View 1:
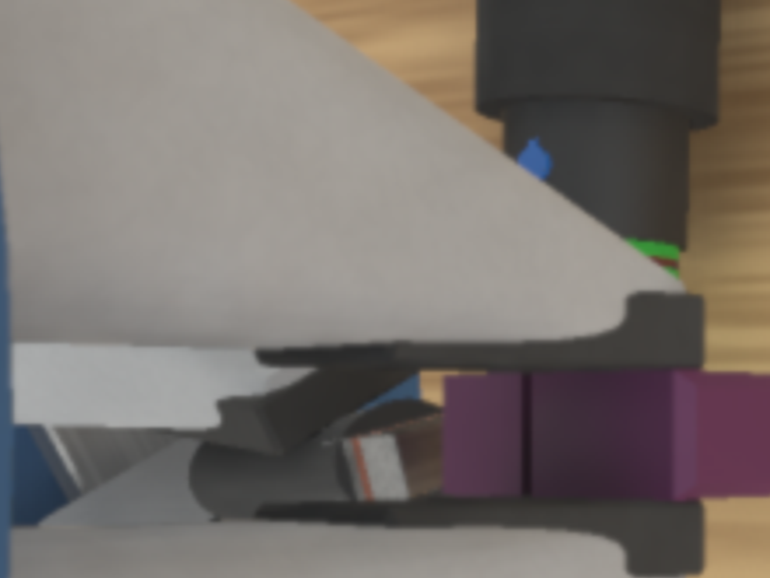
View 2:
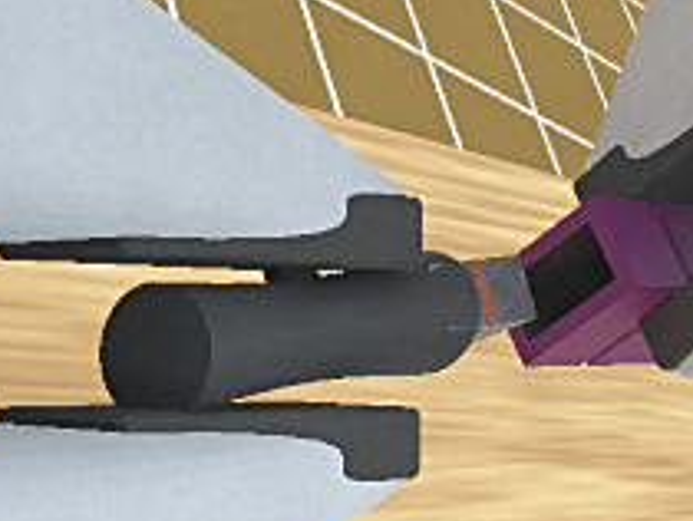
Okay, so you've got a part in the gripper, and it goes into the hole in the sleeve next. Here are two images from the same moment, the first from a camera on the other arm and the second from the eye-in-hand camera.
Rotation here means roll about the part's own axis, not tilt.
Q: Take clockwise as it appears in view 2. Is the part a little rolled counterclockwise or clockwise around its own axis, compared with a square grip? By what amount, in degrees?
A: counterclockwise, 17 degrees

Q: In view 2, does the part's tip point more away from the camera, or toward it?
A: away
